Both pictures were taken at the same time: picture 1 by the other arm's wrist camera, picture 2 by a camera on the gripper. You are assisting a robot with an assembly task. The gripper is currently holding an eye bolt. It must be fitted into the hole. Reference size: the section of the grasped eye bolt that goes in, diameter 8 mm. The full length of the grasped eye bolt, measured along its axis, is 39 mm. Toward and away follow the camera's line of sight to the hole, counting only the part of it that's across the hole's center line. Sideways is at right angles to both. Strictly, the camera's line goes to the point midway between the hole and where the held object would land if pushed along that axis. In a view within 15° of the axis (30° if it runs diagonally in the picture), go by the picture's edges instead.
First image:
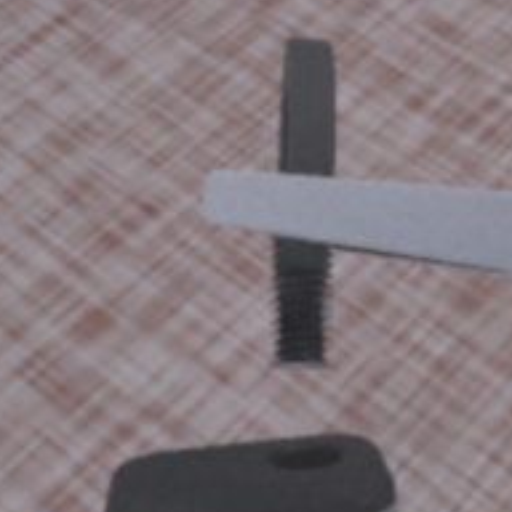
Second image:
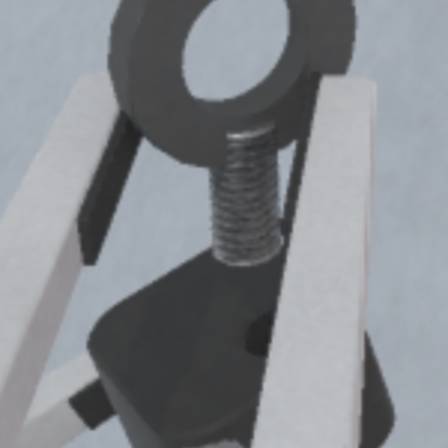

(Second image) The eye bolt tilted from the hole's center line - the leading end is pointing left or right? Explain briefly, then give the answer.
Leading end at (247, 248)
20 mm back along its center line: (240, 89)
If it were straight, that would be at (189, 98)
The difference has a component of 50.7 px right
At about 9.43 px/mm, that's 50.7 / 9.43 = 5.4 mm
Its rear end leans asin(5.4 / 20) = 16° that way, so its leading end points left
So: Left
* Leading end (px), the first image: (300, 367)
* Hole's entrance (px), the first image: (307, 456)
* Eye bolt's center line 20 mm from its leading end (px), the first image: (303, 202)
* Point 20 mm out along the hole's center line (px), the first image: (294, 297)
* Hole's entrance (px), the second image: (277, 326)
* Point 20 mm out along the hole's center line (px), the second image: (222, 184)
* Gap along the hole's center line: 11.3 mm
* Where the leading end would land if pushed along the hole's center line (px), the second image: (277, 326)
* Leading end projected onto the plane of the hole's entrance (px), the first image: (307, 455)
